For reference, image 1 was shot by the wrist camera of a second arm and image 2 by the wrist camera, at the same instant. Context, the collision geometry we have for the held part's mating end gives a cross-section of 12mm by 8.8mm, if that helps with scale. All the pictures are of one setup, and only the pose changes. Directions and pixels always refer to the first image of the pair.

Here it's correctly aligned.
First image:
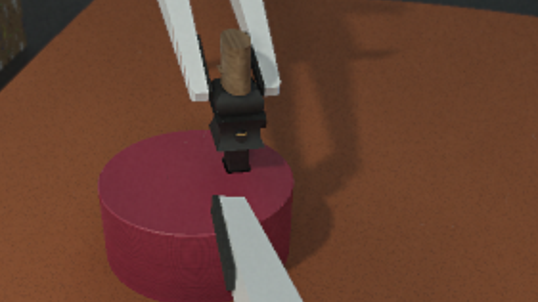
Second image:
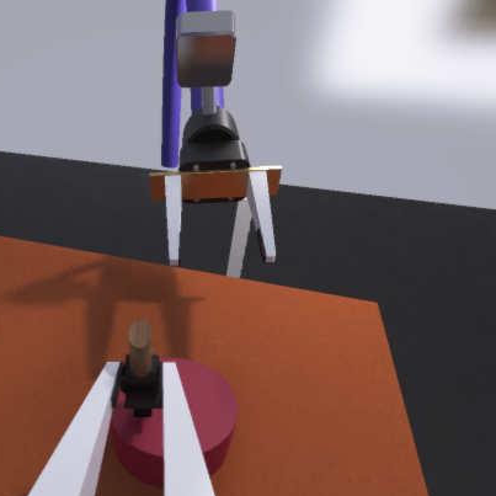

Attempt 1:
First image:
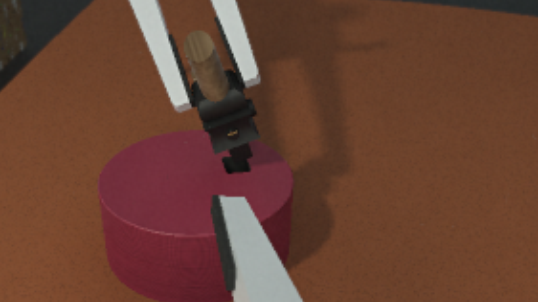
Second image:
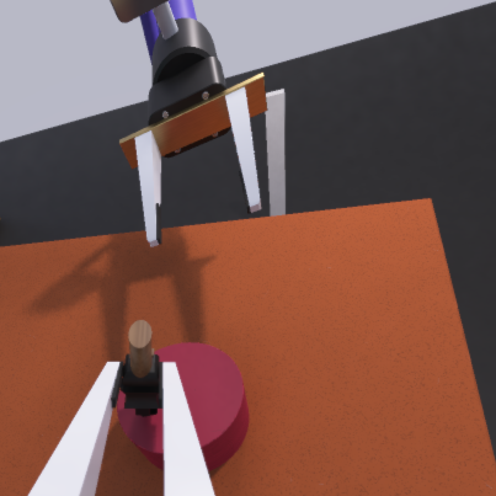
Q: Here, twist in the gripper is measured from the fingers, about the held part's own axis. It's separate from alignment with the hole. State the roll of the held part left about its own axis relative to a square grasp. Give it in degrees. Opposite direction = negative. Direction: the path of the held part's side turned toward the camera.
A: 0.0
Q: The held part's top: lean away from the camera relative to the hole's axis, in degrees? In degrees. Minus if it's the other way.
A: -12.3
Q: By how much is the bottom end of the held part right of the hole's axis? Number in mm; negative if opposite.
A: +1.9
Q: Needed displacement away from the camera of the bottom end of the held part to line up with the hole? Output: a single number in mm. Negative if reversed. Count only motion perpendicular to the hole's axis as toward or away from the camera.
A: -3.6
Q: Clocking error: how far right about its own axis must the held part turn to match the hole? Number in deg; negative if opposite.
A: 0.0

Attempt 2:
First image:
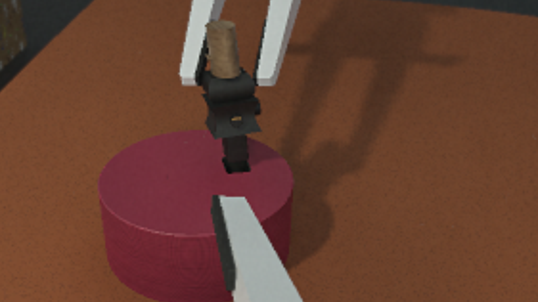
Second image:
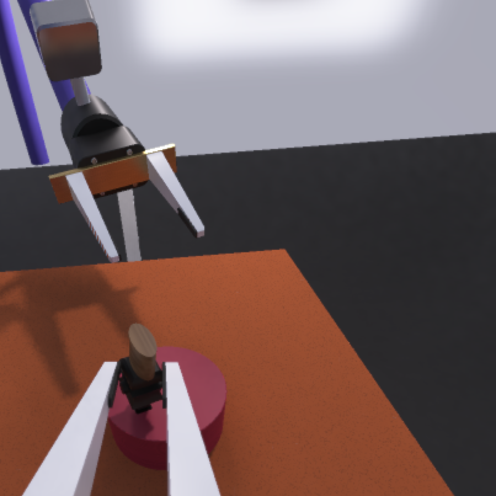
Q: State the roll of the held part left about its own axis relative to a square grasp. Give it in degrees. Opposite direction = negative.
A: -24.3
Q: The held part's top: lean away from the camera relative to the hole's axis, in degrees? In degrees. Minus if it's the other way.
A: +9.2
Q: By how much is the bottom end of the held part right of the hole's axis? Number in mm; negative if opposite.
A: 0.0
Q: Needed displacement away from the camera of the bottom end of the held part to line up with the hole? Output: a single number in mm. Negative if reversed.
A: -0.3
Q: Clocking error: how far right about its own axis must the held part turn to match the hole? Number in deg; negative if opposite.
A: -2.2

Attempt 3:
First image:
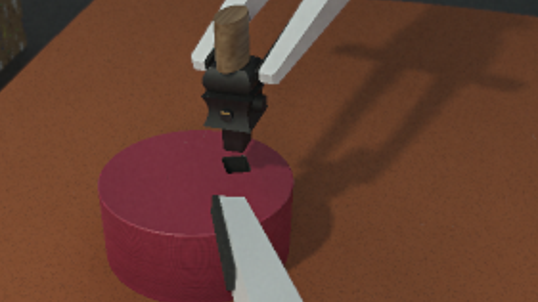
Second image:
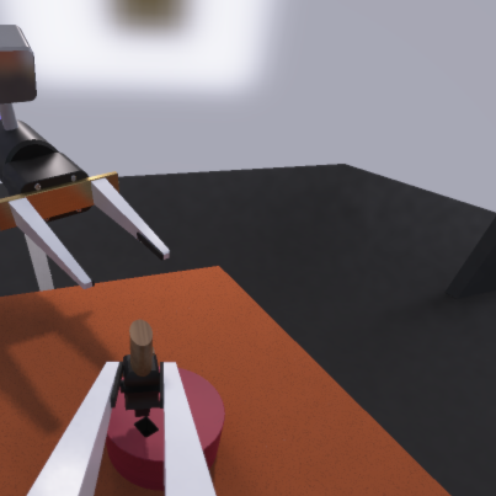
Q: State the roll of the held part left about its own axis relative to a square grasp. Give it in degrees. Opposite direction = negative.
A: -7.5
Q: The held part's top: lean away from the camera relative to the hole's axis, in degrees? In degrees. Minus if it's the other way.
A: -1.0
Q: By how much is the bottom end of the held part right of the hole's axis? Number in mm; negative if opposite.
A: +0.6
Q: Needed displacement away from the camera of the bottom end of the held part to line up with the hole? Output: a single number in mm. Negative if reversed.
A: +4.5
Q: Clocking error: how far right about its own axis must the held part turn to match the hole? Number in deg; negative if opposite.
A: +29.9

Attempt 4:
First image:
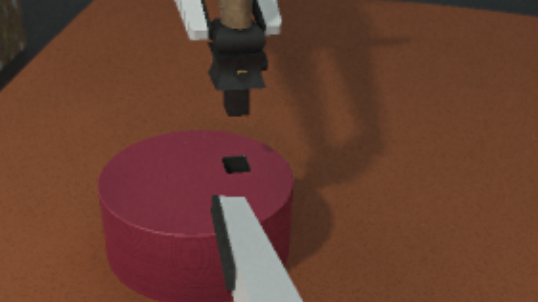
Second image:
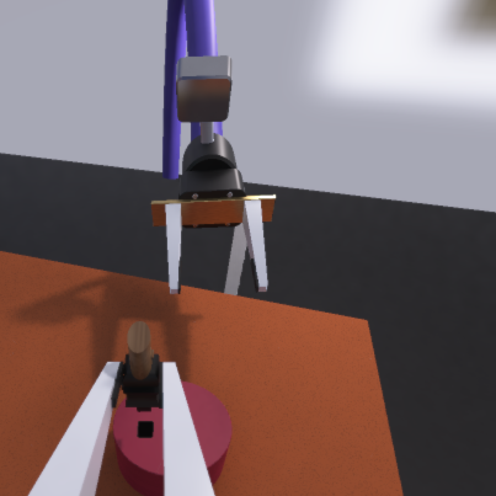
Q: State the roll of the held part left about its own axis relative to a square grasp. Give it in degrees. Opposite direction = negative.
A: -0.1
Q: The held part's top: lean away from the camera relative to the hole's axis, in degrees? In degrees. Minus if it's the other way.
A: +5.4
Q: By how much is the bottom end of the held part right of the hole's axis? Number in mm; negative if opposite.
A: 0.0
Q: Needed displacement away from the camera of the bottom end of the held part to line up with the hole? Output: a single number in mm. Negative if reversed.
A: +0.1
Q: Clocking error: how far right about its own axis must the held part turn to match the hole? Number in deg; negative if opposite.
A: -0.1

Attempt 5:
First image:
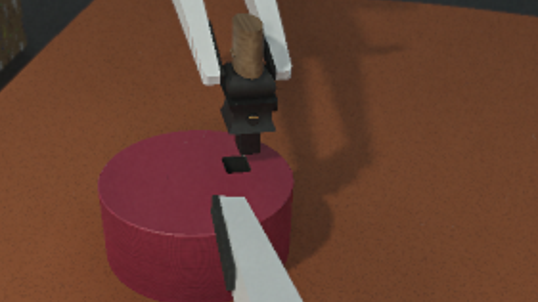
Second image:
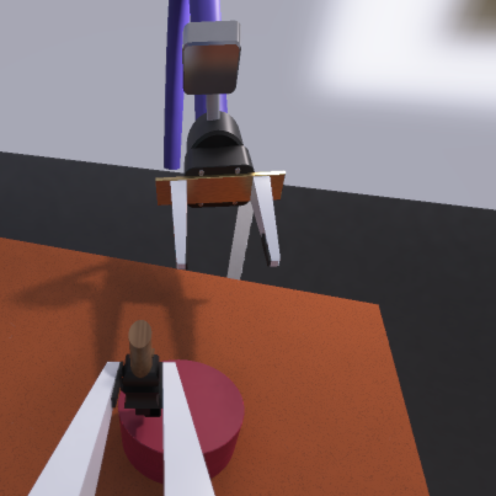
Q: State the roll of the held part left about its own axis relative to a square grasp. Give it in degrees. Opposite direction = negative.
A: 0.0
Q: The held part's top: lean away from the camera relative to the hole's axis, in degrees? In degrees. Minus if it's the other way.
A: 0.0
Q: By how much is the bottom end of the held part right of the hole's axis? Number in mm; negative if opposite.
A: +4.7
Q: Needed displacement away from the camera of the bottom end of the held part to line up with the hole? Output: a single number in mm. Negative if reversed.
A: -5.1
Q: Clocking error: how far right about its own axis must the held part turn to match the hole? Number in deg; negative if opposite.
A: 0.0
